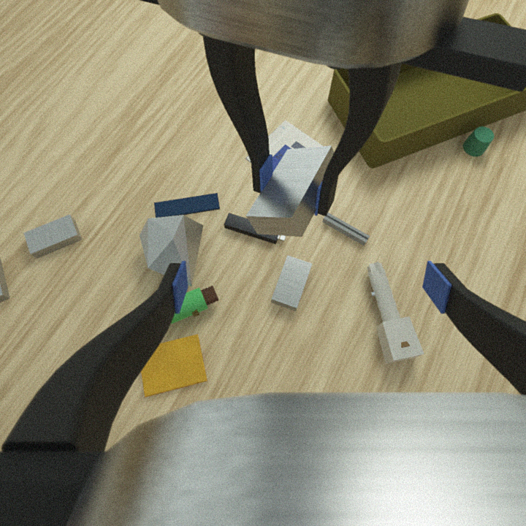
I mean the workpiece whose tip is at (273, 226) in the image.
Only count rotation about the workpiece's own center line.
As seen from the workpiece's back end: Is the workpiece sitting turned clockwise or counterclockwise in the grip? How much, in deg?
Clockwise, 26.1 degrees
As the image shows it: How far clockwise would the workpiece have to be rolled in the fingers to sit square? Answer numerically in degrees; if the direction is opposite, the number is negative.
26.1
